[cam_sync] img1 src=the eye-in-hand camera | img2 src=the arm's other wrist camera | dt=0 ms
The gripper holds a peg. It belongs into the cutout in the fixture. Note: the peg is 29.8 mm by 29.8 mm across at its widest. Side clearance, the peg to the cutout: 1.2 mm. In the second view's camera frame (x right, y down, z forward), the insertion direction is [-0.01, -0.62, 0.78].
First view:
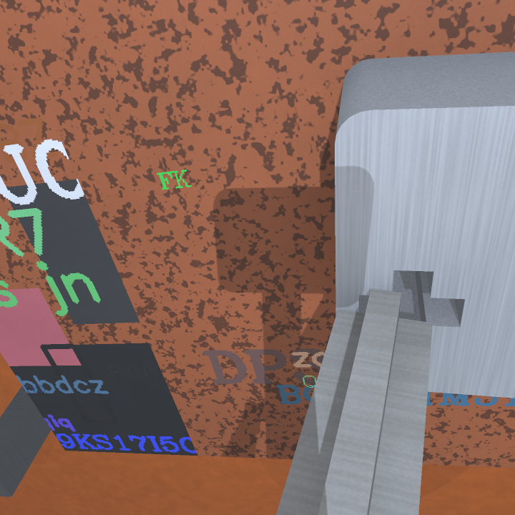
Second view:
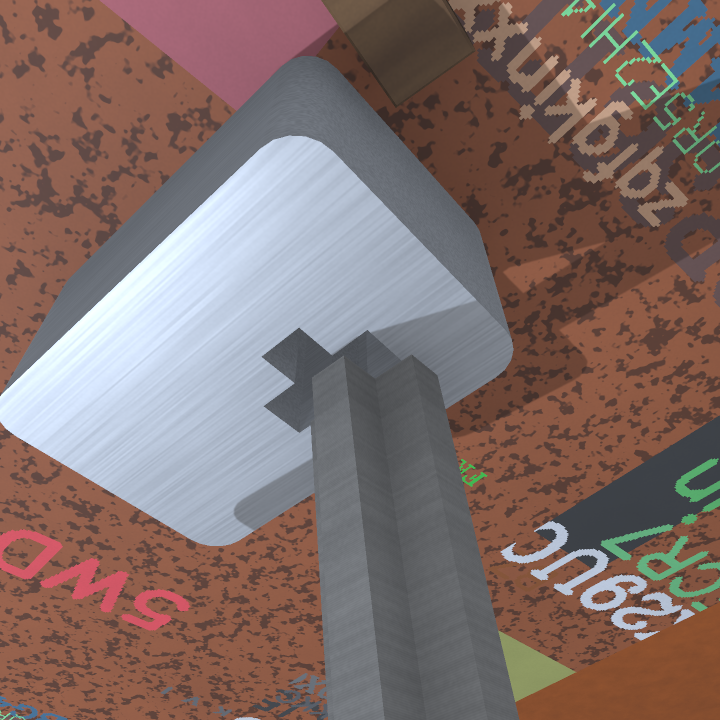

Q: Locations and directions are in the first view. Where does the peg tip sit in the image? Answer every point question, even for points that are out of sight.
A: [383, 326]

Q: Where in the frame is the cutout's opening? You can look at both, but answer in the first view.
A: [409, 311]

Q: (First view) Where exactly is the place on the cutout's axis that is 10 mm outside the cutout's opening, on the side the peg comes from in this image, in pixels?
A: [411, 332]

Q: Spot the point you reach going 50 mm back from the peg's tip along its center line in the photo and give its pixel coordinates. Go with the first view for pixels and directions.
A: [358, 457]

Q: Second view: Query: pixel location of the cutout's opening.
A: [331, 384]

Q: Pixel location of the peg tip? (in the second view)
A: [372, 398]

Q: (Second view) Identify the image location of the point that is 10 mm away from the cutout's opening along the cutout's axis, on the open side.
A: [330, 414]

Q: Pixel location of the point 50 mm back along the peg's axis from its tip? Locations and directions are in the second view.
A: [402, 608]

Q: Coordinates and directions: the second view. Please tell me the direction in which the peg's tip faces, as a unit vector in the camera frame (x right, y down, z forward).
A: [-0.09, -0.70, 0.71]

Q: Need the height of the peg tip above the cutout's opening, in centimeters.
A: 0.2 cm

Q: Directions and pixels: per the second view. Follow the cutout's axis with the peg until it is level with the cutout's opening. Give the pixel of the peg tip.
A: [372, 392]

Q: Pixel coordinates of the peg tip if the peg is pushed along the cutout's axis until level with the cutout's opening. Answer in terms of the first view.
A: [383, 321]

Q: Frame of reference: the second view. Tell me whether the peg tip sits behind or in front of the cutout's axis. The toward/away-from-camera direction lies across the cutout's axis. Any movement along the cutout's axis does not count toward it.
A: behind

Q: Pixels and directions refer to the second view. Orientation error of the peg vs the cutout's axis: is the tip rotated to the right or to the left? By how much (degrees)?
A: left, 4.8°

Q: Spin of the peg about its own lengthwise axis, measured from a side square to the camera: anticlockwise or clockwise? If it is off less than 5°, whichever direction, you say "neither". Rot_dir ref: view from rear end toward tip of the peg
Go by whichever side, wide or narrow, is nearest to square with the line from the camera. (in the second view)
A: anticlockwise

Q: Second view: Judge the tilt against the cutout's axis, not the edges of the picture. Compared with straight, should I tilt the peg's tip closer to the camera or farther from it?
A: Farther from the camera.

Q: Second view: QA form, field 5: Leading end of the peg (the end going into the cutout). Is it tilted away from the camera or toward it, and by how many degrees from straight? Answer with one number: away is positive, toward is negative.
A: -6.5°

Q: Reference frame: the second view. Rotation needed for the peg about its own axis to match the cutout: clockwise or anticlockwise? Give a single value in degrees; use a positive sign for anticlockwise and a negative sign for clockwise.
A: 0.7

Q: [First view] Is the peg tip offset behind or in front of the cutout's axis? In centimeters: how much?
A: behind, 0.4 cm
